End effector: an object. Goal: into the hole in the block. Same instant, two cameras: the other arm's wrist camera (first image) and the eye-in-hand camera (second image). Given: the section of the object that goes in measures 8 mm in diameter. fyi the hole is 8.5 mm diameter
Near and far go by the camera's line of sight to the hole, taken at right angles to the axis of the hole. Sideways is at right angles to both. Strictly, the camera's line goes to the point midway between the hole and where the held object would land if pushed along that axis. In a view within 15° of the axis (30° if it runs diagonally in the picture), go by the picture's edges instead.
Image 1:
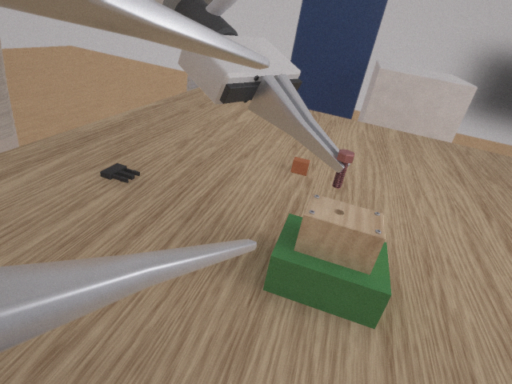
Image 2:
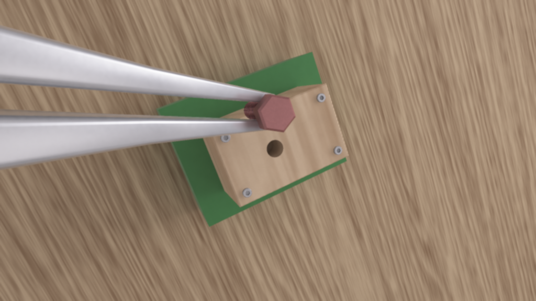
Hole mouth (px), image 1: [338, 211]
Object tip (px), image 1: [336, 186]
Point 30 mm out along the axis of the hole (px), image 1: [349, 179]
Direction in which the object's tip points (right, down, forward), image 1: [-0.14, 0.86, 0.49]
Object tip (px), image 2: [252, 110]
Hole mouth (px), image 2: [275, 148]
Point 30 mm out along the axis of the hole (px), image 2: [300, 157]
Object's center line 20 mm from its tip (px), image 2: [267, 112]
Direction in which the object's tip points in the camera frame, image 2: [-0.32, -0.14, 0.94]
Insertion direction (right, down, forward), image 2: [-0.32, -0.12, 0.94]
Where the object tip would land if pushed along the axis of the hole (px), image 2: [245, 109]
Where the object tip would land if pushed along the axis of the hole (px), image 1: [333, 197]

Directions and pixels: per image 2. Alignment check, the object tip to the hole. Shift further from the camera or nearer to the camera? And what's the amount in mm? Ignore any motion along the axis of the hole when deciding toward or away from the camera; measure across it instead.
18.2 mm further

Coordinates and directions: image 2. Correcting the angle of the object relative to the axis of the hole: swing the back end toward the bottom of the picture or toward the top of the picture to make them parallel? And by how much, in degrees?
1.1° up

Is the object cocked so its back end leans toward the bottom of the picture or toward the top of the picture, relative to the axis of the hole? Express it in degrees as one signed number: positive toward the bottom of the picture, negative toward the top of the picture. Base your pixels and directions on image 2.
1.1
